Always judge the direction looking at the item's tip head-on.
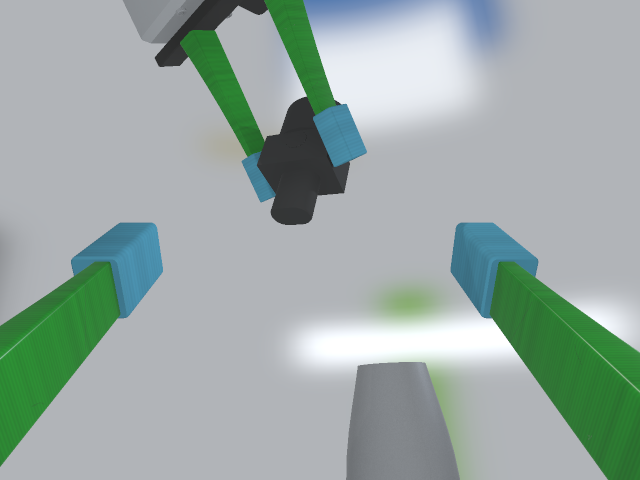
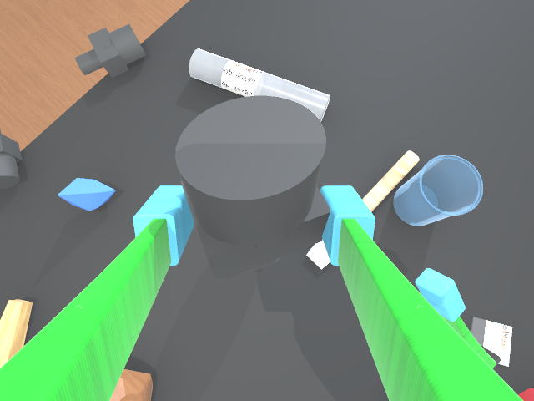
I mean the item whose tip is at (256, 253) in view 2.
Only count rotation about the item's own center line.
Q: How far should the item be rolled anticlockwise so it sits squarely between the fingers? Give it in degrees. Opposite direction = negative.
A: +22.2
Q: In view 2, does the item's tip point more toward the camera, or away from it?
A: Away
